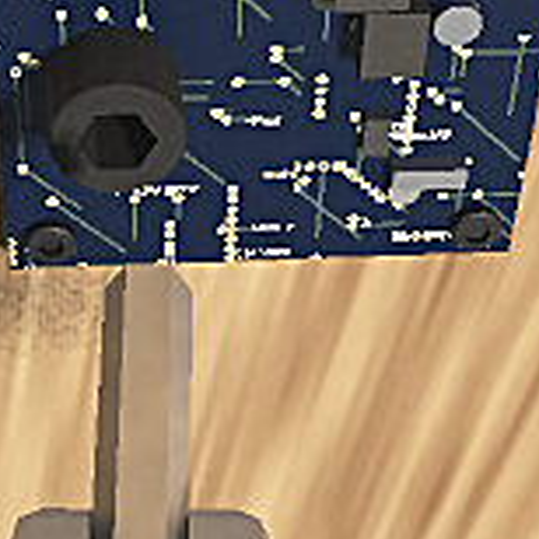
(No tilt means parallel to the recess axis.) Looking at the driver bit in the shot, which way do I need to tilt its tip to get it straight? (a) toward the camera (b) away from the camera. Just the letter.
b
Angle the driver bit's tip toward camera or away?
away
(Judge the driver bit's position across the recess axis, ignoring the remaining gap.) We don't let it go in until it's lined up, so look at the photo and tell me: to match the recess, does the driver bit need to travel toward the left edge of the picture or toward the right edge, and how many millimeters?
Toward the left edge, 2.4 mm
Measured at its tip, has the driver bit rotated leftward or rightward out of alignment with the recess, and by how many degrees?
Rightward, 4.2°
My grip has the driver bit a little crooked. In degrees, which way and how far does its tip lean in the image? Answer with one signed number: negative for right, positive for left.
-4.2°
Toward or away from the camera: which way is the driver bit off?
Toward the camera
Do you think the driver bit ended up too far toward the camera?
Yes
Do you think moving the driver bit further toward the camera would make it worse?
Yes
